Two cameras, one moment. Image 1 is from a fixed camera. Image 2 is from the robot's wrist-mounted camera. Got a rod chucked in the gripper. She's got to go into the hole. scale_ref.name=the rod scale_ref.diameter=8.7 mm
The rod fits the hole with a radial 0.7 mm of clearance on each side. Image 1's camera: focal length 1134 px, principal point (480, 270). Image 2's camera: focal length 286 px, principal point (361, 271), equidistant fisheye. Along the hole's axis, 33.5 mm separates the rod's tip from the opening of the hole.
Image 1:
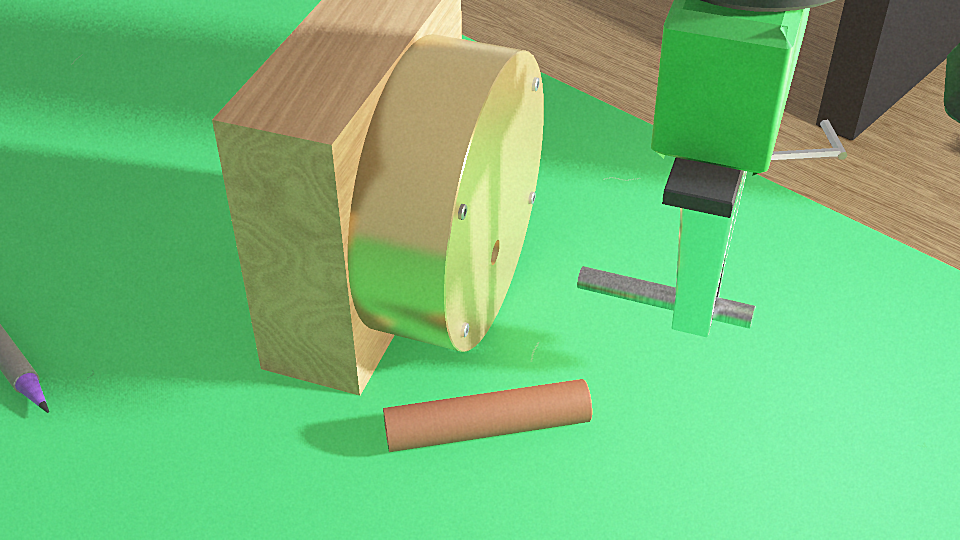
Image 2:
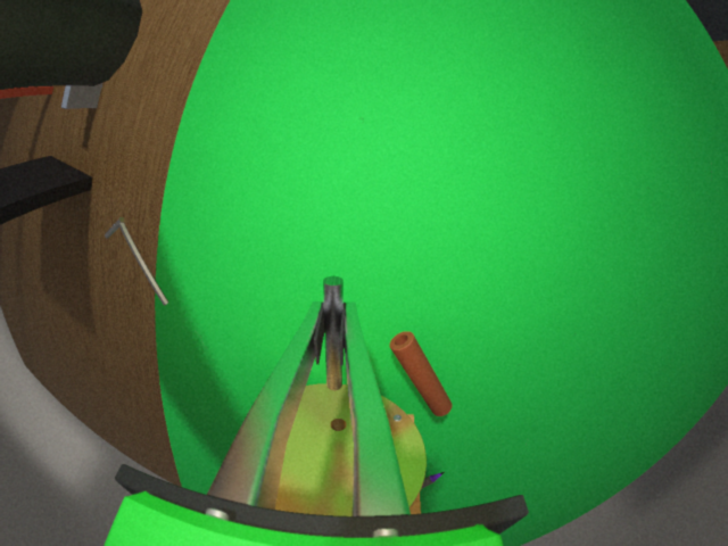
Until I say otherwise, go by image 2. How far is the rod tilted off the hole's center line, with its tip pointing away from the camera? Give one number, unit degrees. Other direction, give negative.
+1
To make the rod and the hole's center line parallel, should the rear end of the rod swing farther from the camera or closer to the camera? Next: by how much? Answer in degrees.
Farther, 1°
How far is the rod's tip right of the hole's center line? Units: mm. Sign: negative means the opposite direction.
-0.8
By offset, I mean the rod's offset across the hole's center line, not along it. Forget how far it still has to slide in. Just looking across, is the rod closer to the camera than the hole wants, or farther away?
farther away
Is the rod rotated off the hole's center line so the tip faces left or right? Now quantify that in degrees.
Left, 1°
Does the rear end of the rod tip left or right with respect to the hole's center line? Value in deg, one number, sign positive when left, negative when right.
-1
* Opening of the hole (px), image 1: (495, 252)
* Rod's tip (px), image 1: (580, 277)
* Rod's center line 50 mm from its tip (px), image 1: (711, 307)
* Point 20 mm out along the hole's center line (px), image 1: (545, 263)
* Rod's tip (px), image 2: (334, 384)
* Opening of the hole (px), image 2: (338, 424)
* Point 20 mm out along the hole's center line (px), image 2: (337, 405)
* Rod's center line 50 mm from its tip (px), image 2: (333, 310)
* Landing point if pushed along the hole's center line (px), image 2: (336, 419)
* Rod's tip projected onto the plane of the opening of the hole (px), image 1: (496, 257)
